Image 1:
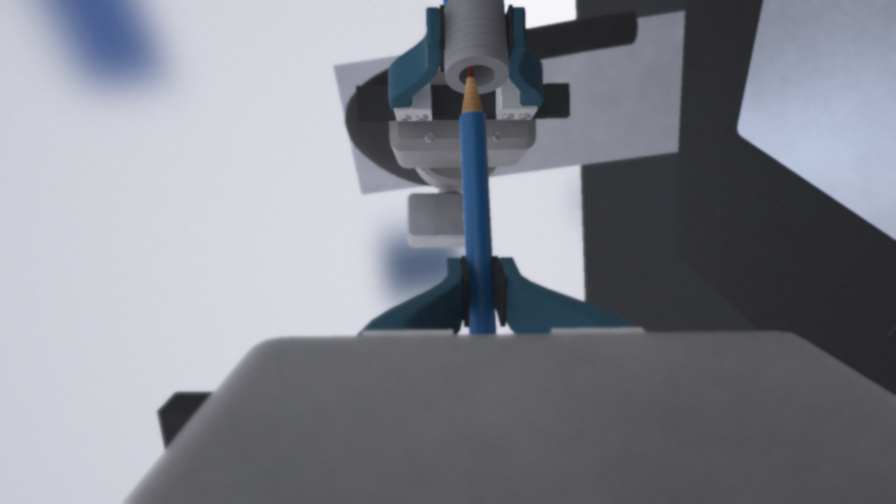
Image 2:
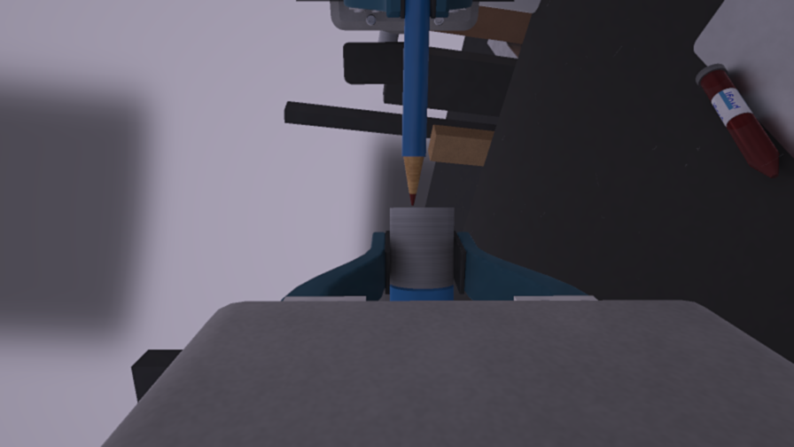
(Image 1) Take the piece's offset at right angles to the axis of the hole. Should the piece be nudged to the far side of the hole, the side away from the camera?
Yes

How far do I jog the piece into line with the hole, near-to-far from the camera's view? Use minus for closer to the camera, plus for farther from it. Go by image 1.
+6.6 mm

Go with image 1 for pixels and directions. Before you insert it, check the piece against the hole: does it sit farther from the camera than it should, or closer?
Closer

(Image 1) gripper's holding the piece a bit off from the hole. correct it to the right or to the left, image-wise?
to the right

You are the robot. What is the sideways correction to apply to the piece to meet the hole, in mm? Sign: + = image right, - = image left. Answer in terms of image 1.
+2.1 mm

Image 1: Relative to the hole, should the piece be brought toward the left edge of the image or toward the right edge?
It should be brought toward the right edge.

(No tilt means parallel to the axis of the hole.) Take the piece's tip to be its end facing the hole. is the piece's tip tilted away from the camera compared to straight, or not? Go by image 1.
no
